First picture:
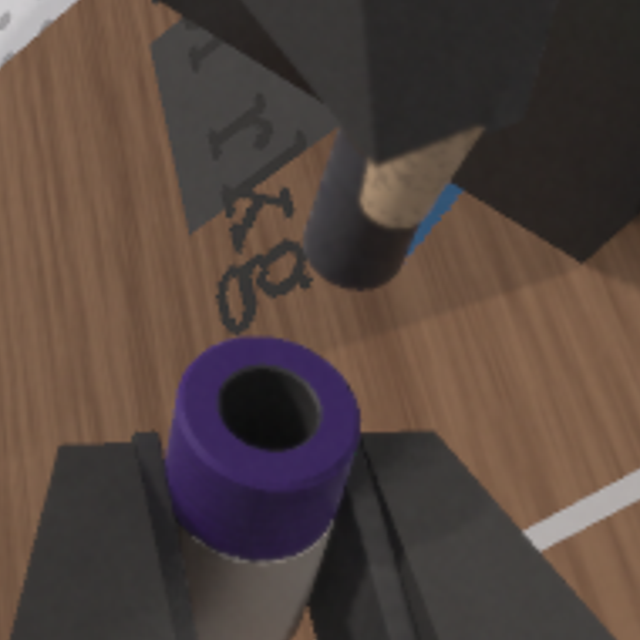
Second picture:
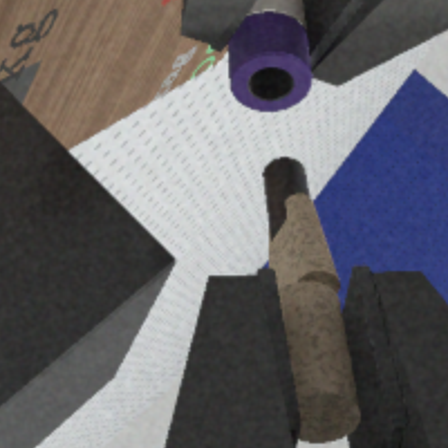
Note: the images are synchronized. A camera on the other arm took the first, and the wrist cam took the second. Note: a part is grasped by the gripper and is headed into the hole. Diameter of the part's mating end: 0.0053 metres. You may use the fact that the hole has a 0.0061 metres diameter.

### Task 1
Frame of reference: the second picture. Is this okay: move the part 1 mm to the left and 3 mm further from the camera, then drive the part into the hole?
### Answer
No. Tilt the part's rear end 2° to the left and 6° further from the camera, pivoting on its leading end. Then make that move, and push it straight in.
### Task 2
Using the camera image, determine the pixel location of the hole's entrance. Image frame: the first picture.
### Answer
[269, 407]
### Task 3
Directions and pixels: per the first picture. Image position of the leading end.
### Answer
[351, 249]
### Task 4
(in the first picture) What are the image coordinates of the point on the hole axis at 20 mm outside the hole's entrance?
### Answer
[319, 201]
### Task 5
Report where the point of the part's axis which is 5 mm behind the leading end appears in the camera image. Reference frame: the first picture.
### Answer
[372, 197]
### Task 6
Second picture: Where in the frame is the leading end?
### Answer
[283, 172]
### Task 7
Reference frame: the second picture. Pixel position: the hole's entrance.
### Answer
[270, 84]
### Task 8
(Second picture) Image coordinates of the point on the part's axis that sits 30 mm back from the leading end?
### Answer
[313, 366]
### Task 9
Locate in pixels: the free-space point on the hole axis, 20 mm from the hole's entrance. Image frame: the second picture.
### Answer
[280, 192]
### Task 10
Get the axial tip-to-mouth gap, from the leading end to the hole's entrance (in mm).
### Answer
20 mm
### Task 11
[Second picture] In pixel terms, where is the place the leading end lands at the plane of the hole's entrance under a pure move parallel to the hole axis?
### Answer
[274, 65]
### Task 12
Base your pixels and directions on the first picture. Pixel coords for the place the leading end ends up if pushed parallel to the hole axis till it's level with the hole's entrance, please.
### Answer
[296, 451]
